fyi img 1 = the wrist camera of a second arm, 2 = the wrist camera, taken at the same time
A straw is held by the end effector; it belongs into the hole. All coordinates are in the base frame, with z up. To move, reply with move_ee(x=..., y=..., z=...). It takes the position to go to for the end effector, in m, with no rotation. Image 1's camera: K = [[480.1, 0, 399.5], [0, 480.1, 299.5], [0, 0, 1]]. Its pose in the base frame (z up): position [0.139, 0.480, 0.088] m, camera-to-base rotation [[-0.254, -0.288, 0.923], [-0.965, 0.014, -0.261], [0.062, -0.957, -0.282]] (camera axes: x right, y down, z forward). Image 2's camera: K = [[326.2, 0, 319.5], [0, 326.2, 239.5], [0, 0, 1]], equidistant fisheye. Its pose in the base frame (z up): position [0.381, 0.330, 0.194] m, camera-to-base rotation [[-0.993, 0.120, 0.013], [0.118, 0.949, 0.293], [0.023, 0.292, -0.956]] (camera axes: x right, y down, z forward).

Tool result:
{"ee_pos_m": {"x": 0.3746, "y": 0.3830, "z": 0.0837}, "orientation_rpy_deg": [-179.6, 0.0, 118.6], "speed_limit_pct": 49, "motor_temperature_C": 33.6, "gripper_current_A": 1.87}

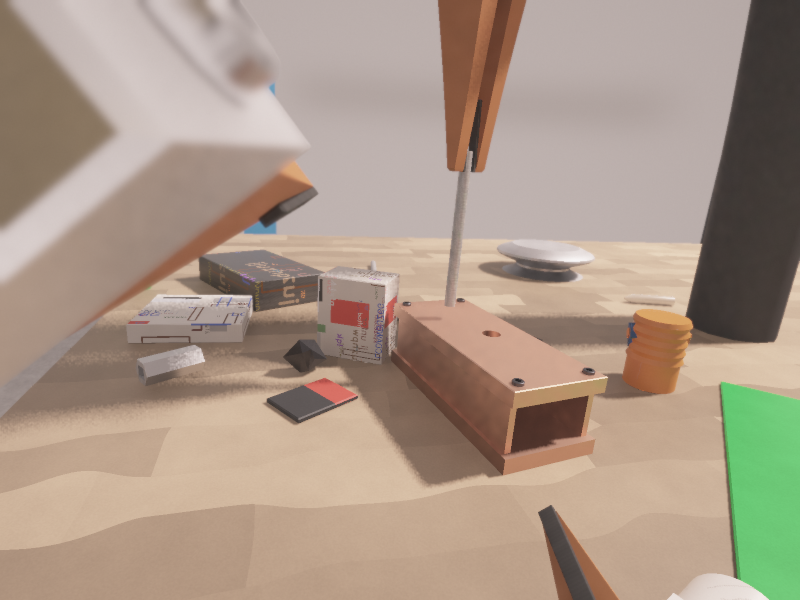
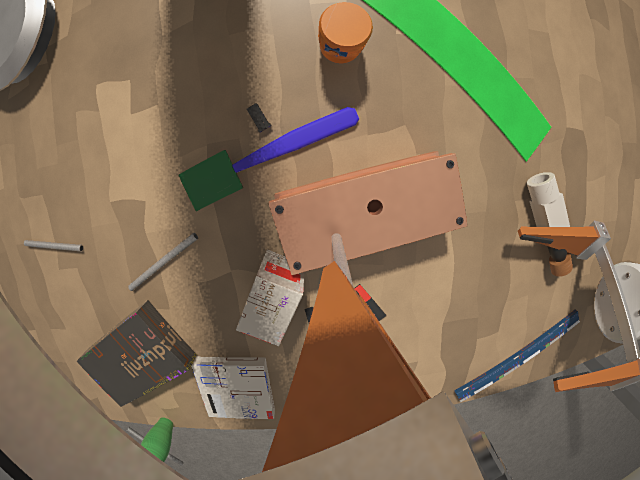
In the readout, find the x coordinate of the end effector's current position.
0.3746 m

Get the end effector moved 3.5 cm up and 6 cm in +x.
move_ee(x=0.4346, y=0.3830, z=0.1187)
